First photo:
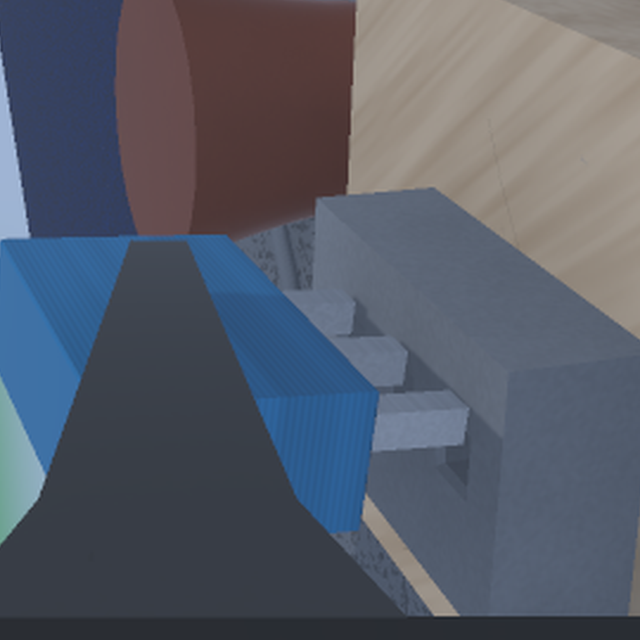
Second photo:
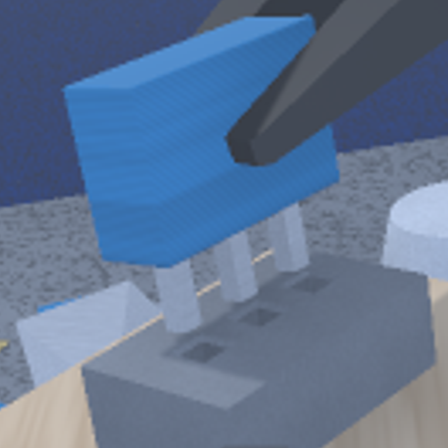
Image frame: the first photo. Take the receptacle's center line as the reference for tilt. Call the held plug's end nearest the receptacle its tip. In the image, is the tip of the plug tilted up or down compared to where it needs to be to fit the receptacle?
down
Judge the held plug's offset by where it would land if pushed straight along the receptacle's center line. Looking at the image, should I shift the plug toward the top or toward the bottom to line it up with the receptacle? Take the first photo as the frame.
Shift it toward the bottom of the image.
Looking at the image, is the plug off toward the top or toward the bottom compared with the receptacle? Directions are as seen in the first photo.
It's off toward the top of the image.
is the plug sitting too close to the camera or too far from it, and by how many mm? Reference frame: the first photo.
too close to the camera, 4 mm
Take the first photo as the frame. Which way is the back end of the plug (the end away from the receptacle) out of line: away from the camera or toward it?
Toward it
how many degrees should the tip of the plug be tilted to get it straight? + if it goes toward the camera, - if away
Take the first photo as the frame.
+4.2°
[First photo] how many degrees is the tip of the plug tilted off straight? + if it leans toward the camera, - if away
-4.2°
